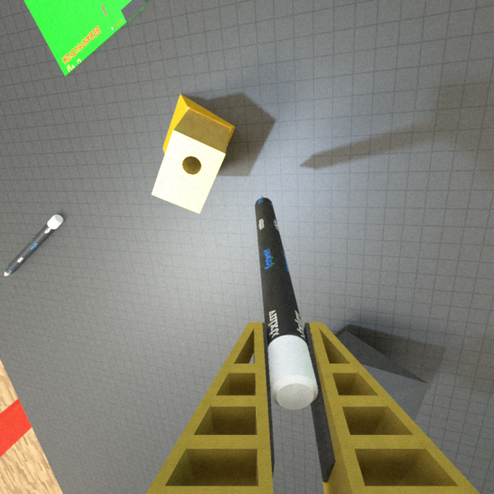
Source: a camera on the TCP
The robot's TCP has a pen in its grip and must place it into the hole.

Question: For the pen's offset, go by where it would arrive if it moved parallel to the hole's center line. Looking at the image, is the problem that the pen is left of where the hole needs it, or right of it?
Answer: It's right of it.
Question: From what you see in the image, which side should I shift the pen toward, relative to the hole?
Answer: The left
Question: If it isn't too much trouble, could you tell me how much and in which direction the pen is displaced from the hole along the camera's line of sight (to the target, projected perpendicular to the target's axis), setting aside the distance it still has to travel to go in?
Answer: 11.7 mm away from the camera
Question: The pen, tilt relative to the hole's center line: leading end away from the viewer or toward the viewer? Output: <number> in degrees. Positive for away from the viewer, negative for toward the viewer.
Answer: 9
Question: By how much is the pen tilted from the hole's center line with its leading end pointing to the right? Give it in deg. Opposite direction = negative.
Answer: 1
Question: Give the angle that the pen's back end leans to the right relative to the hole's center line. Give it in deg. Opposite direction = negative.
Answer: -1
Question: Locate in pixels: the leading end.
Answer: [262, 197]
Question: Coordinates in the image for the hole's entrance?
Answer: [191, 165]
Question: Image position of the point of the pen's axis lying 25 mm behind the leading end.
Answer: [264, 212]
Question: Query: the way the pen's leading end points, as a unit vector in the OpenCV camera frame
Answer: [0.00, -0.43, 0.90]
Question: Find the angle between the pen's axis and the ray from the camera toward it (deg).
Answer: 17°
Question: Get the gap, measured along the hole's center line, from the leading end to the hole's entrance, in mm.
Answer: 1.6 mm
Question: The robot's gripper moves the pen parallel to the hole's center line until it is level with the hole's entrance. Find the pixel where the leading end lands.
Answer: [262, 195]
